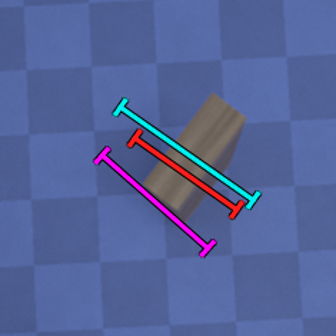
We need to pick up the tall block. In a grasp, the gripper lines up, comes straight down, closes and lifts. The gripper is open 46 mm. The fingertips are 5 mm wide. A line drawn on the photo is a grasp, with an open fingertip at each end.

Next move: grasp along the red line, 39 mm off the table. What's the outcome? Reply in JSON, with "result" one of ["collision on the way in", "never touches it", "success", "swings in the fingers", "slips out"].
{"result": "success"}
